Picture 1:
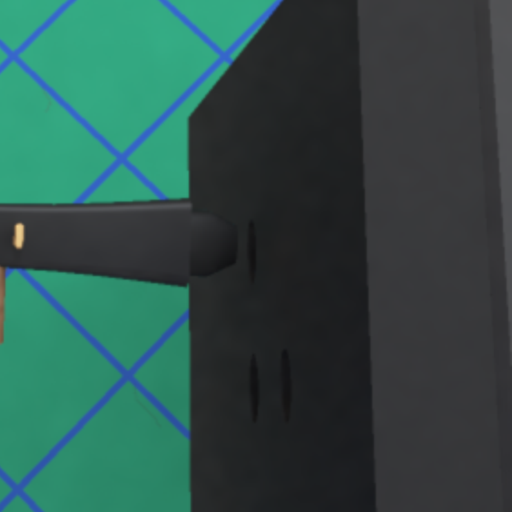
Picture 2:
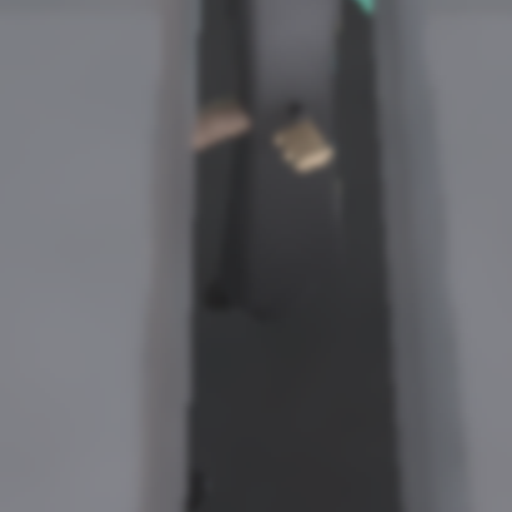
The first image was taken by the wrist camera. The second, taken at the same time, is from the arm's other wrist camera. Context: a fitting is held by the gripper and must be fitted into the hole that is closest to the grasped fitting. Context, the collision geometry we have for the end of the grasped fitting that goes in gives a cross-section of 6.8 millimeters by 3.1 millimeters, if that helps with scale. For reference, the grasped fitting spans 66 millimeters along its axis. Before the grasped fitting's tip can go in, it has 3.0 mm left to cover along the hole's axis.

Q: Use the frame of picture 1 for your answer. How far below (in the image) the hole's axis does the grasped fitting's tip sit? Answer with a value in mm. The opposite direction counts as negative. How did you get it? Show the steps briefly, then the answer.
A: Tip at [235, 244], hole at [251, 251]
Gap along the axis ≈ 3.0 mm
Pushed straight in, it lands at [264, 245]
Its miss has a component of 6.7 px toward the top of the picture
Scale that way ≈ 9.57 px/mm
Offset = 6.7 / 9.57 = 0.7 mm
So: -0.7

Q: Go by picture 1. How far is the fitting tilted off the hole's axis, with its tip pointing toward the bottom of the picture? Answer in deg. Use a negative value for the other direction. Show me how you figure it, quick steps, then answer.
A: Tip at [235, 244]
20 mm back along its center line: [39, 237]
If it were straight, that would be at [39, 237]
The difference has a component of 0.3 px toward the top of the picture
At about 9.72 px/mm, that's 0.3 / 9.72 = 0.0 mm
Its back end leans asin(0.0 / 20) = 0° that way
So: 0

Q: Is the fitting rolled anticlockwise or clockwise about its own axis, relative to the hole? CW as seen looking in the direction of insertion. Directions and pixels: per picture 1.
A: Clockwise

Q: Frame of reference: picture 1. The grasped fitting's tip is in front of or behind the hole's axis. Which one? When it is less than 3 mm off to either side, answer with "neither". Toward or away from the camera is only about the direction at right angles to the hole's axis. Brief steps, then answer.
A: Picture 1: tip at [235, 244], hole at [251, 251]
Picture 2: tip at [281, 306], hole at [244, 280]
Let g be the gap along the axis, d the offset away from picture 1's camera, and s the offset downward in picture 1
s ≈ -0.7 mm
In picture 1 it looks 1.6 mm out along the axis: 0.96 g + 0.27 d = 1.6
In picture 2 it looks -1.8 mm out along the axis: 0.53 g + 0.77 d - 0.37 s = -1.8
Solving: g = 3.0 mm, d = -4.7 mm
So: In front

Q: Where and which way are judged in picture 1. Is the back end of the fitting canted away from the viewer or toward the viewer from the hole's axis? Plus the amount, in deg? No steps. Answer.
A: 1 degree away
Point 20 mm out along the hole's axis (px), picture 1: [63, 245]
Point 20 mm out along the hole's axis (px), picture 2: [243, 117]
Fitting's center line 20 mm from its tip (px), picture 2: [283, 135]
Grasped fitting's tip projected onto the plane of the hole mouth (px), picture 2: [281, 328]
